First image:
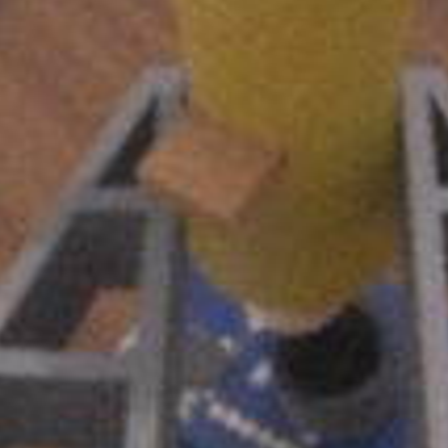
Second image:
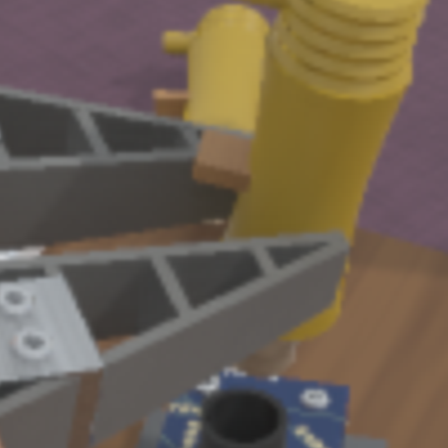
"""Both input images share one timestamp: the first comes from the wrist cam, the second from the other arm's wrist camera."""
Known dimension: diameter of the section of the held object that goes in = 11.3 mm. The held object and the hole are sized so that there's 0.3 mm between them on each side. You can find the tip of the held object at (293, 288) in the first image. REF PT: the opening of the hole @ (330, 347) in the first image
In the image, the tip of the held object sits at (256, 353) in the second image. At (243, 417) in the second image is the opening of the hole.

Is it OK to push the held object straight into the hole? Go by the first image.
Not yet. Tilt the held object's tail end 7 degrees left and 7 degrees toward the camera, pivoting on its bottom. Move the held object 2.5 mm right and 3.8 mm toward the camera. Then push it straight in.
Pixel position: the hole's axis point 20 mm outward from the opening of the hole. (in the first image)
(315, 278)
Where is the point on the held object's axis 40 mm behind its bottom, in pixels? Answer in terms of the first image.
(293, 34)
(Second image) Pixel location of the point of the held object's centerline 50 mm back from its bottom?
(327, 99)
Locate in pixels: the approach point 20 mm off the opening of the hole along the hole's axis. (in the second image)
(248, 323)
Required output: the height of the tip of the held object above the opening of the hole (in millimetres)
10.1 mm
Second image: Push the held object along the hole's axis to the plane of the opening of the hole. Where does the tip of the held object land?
(254, 400)
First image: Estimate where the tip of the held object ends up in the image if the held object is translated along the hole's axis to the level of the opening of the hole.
(302, 322)
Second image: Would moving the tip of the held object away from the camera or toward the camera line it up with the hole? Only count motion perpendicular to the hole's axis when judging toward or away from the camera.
toward
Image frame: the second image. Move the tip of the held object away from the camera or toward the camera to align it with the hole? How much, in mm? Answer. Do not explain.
toward, 4.2 mm
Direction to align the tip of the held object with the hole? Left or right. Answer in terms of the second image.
left
